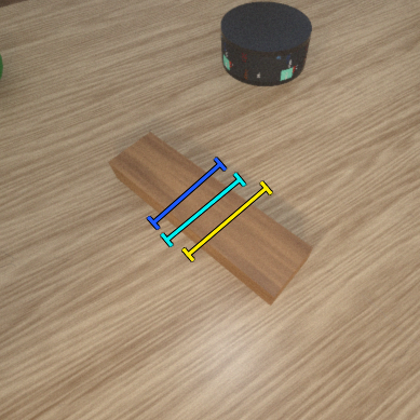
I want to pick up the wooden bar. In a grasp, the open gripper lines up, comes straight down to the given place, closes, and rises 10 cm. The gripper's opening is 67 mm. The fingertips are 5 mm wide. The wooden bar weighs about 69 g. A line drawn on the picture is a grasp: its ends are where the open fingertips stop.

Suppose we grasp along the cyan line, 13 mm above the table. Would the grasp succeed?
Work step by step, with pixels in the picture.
Open fingertips: (166, 240) and (239, 179)
Way in: clear.
The fingers overlap it by 6 mm from their tips.
Width at the pads: 39 mm
Once gripped, the pads press on it head-on.
Weight: about 69 g
Center of mass: (203, 209), 3 mm horizontally from the middle of where it's gripped
The pads can hold that.
Answer: Yes.
